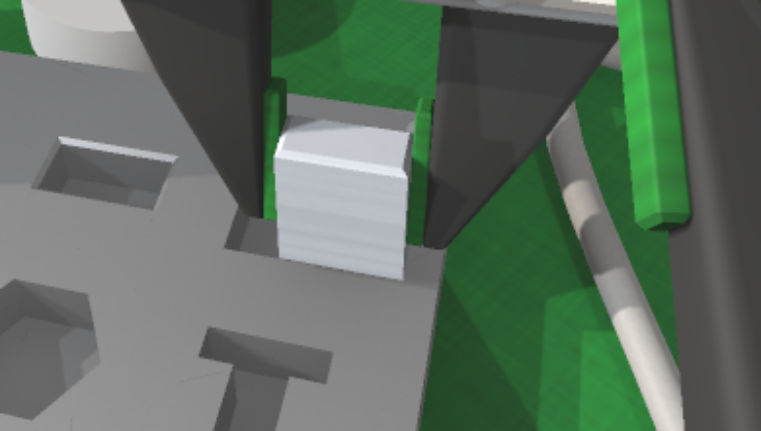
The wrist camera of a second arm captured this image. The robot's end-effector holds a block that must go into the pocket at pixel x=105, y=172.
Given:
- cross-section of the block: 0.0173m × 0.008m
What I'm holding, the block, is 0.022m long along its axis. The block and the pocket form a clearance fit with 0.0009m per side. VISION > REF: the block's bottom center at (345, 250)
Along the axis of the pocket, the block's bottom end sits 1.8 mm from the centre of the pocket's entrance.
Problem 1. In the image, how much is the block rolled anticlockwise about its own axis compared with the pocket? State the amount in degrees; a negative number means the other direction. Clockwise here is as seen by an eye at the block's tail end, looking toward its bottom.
0
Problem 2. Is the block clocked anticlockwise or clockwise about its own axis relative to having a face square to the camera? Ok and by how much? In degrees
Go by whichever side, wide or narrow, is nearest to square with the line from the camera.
11° clockwise
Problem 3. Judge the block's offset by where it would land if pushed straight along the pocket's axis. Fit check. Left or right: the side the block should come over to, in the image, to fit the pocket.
Left
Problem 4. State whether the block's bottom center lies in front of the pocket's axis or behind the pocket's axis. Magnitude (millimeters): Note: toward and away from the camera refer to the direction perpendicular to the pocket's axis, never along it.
21.2 mm in front
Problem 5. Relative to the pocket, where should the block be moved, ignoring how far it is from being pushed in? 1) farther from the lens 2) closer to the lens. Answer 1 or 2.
1
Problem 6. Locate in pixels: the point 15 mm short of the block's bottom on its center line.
(345, 177)
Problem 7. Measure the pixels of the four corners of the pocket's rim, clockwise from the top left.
(60, 140), (172, 159), (152, 206), (36, 185)
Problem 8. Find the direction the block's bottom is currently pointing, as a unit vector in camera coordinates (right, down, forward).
[0.06, 0.80, 0.60]
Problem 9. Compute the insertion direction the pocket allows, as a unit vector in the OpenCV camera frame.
[0.06, 0.80, 0.60]
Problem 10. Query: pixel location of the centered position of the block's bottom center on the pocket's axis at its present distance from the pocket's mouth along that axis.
(103, 164)
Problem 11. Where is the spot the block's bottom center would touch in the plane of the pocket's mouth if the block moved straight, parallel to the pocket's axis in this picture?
(345, 258)
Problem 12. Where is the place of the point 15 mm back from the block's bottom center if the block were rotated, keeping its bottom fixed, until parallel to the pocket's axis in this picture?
(345, 177)
